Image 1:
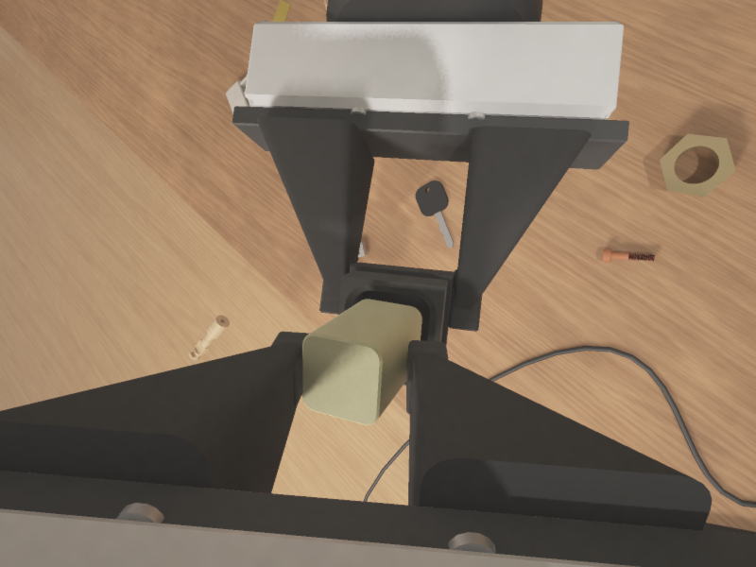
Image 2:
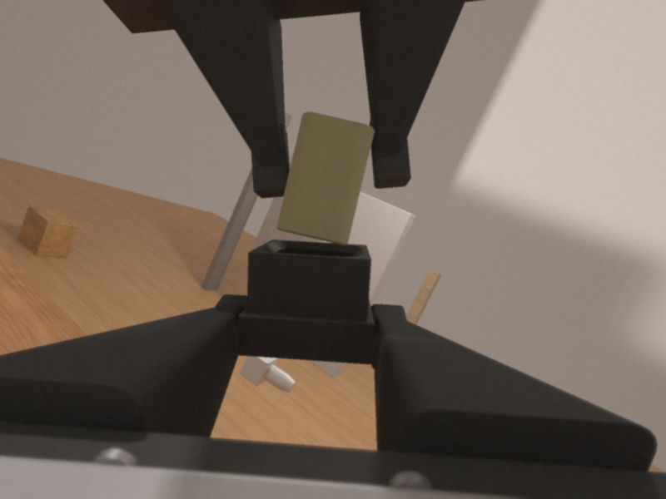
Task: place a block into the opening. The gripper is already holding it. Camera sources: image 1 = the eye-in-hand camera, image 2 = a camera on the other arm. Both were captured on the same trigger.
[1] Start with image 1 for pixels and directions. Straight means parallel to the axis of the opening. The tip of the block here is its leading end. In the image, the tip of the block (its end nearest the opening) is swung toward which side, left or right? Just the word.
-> right
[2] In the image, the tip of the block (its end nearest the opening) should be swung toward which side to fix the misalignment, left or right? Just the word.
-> left
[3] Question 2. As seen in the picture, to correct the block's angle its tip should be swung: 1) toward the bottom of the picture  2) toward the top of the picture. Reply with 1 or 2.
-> 1
